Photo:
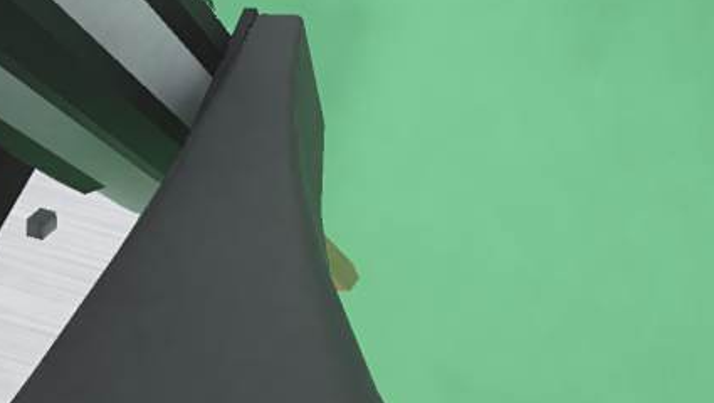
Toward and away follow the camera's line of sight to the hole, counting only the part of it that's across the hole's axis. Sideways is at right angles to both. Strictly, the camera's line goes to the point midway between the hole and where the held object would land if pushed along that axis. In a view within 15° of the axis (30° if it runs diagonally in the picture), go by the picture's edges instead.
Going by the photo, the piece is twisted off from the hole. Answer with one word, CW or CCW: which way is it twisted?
CCW
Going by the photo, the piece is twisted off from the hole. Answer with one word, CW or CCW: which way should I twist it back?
CW
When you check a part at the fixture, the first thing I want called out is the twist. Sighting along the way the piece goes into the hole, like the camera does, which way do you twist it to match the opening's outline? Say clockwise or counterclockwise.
clockwise
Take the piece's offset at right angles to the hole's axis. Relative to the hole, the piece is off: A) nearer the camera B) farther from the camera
A
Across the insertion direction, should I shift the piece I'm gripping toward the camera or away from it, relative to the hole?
I should shift it away from the camera.
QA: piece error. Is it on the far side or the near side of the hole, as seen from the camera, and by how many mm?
Near side, 33.9 mm
